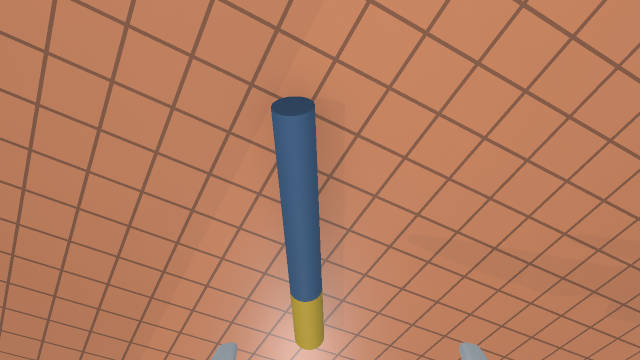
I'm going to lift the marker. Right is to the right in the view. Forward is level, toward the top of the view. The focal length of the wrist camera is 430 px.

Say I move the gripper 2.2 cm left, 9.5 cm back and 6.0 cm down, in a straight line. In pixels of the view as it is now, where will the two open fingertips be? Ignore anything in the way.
[233, 348] and [359, 348]

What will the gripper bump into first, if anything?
Nothing
